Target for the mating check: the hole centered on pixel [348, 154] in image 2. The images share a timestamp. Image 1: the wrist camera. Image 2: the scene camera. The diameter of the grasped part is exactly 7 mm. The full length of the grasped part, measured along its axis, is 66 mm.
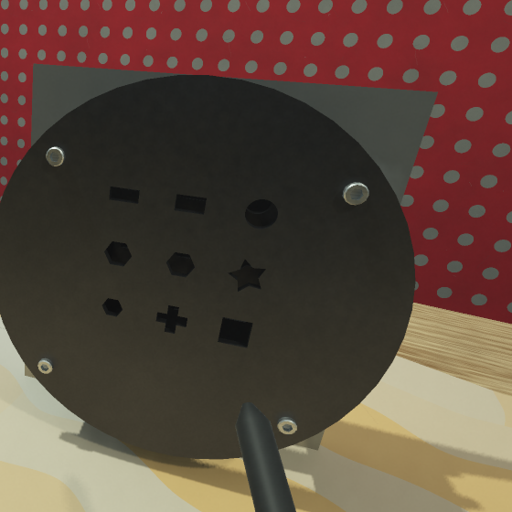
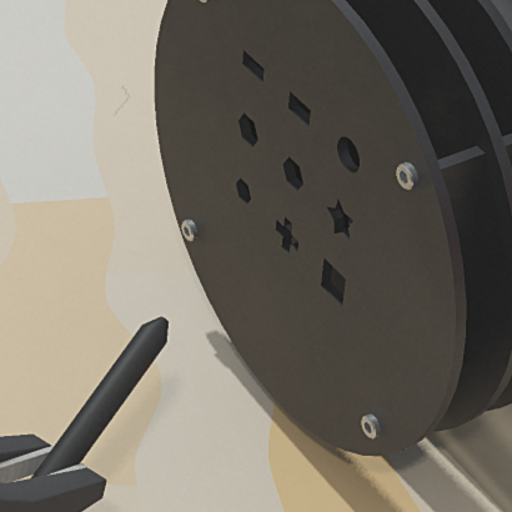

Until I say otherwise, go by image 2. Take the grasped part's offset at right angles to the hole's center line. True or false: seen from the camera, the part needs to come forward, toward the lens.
True
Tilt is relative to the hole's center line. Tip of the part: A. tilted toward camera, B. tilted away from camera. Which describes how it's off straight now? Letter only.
A
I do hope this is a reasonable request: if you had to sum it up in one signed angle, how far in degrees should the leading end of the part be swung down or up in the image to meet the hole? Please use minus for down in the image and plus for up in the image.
-33°
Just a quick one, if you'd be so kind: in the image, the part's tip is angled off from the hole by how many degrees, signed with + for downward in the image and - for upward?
-33°
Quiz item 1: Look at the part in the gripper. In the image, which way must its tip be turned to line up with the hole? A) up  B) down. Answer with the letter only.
B
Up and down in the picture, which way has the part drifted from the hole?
Down
